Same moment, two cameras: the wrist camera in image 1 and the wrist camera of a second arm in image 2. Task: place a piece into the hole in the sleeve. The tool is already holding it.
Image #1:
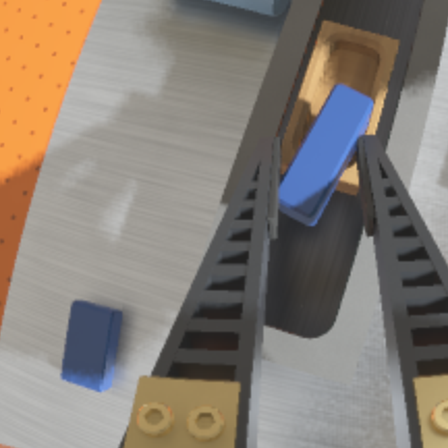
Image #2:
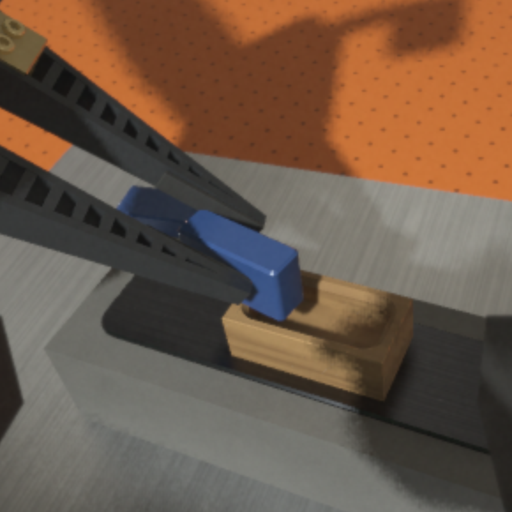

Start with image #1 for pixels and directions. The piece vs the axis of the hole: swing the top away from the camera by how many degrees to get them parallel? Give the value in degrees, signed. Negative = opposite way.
-1
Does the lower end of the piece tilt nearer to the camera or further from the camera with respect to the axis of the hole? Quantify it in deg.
nearer, 1°
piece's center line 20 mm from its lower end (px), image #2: [236, 239]
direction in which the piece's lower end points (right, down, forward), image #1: [0.05, 0.30, 0.95]
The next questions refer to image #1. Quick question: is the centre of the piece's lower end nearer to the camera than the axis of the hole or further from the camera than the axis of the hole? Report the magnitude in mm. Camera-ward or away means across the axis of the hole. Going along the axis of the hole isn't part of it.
nearer, 22.7 mm
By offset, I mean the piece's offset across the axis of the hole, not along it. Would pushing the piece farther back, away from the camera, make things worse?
No
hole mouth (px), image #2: [317, 307]
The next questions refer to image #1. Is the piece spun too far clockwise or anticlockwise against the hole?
clockwise
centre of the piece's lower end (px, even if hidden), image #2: [246, 287]
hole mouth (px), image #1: [341, 97]
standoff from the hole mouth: 1.9 mm
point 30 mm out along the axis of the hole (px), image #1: [345, 56]
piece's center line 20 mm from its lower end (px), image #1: [324, 147]
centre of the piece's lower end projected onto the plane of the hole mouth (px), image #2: [247, 292]
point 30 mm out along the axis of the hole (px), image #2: [307, 233]
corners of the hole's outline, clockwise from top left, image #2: [268, 271], [393, 304], [372, 347], [242, 311]
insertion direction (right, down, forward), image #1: [0.04, 0.29, 0.96]
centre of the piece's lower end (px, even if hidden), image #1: [324, 165]
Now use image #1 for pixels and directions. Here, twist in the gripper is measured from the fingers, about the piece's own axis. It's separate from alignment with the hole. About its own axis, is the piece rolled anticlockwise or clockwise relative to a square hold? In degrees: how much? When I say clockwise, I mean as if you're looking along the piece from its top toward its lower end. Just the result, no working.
clockwise, 29°
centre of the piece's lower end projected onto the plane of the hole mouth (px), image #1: [324, 167]
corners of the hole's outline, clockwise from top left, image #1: [332, 34], [383, 48], [349, 167], [294, 151]
